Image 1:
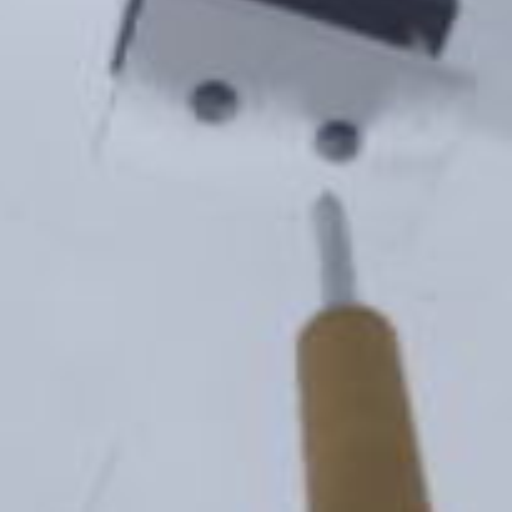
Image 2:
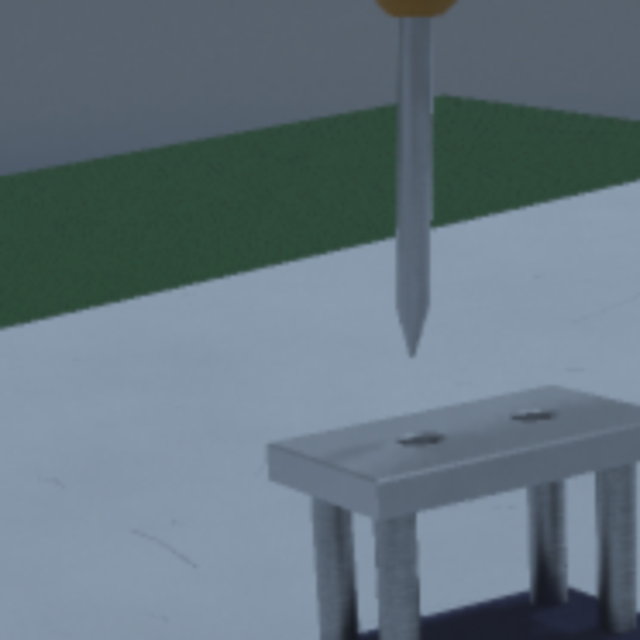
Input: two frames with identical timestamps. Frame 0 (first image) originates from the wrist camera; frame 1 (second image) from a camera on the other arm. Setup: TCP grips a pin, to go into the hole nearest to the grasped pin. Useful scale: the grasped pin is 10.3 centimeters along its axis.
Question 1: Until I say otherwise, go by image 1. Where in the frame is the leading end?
(326, 191)
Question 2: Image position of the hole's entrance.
(339, 142)
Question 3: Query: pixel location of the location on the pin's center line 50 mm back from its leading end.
(353, 395)
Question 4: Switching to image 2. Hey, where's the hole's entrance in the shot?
(420, 438)
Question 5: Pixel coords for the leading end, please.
(412, 357)
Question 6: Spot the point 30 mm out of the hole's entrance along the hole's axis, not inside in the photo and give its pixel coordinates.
(408, 181)
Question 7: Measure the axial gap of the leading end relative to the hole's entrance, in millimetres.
9.3 mm
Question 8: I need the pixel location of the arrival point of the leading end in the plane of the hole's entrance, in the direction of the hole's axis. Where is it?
(415, 433)
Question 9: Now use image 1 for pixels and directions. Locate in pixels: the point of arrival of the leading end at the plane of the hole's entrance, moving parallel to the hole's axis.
(323, 158)
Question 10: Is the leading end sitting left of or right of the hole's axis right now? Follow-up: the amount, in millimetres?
left, 2.2 mm
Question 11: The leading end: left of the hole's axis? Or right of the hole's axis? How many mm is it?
left, 2.2 mm
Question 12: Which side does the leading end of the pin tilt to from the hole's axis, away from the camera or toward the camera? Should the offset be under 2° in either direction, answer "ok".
away
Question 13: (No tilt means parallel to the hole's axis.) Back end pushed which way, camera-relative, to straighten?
Away from the camera.
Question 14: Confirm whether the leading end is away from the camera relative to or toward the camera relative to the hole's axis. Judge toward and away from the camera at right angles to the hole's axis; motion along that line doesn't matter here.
away
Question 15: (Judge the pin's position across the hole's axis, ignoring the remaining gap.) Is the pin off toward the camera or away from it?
away
